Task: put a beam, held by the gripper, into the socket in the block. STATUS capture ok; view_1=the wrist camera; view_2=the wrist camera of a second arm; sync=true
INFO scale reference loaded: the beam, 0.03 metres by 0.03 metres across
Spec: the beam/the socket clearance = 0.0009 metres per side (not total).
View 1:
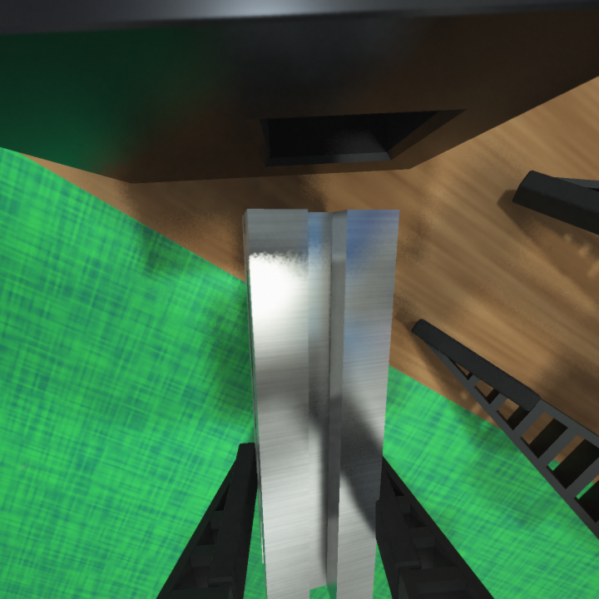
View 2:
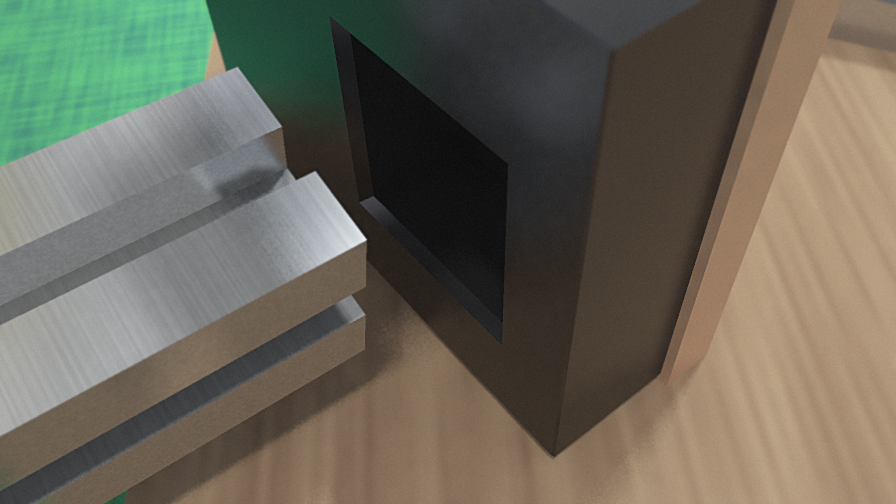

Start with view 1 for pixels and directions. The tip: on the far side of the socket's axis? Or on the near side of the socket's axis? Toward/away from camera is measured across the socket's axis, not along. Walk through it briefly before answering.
View 1: tip at (307, 213), socket at (338, 145)
View 2: tip at (305, 217), socket at (418, 187)
Let g be the gap along the axis, d the offset away from view 1's camera, and s the offset to the right in view 1
s ≈ -7.5 mm
In view 1 it looks 13.7 mm out along the axis: 0.97 g + 0.24 d + 0.01 s = 13.7
In view 2 it looks -4.1 mm across the axis (down is positive): 0.71 d + 0.7 s = -4.1
Solving: g = 13.8 mm, d = 1.6 mm
=> Far side
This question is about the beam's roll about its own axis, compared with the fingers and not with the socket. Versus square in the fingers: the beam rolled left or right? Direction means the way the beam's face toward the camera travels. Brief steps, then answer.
Across its tip, its midline runs from (243, 213) to (365, 213)
Square in the fingers, that would run from (244, 214) to (370, 213)
So it's rolled about 11° right
=> Right
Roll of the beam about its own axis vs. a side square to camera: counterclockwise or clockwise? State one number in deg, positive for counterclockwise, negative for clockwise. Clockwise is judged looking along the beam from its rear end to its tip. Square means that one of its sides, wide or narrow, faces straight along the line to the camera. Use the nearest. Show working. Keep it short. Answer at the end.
Across its tip, its midline runs from (243, 213) to (365, 213)
Square to the camera, that would run from (245, 214) to (371, 213)
So it's rolled about 15° clockwise
=> -15
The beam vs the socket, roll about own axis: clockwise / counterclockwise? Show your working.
Across its tip, its midline runs from (243, 213) to (365, 213)
Matched to the socket, that would run from (244, 214) to (370, 213)
So it's rolled about 11° clockwise
=> Clockwise
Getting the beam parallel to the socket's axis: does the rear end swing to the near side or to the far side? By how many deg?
Far side, 1 degree
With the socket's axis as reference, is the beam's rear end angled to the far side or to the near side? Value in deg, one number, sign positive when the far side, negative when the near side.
-1
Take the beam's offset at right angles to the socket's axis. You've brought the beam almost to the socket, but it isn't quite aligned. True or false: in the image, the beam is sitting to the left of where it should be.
True
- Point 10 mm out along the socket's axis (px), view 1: (339, 194)
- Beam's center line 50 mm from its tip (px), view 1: (308, 399)
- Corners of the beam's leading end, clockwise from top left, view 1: (247, 208), (399, 209), (343, 216), (241, 216)
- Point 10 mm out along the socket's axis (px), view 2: (356, 222)
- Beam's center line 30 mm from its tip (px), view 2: (89, 327)
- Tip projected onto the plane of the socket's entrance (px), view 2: (388, 170)
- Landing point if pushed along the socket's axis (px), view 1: (305, 150)
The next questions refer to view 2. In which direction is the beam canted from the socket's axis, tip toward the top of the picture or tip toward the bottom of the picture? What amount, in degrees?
Down, 2 degrees
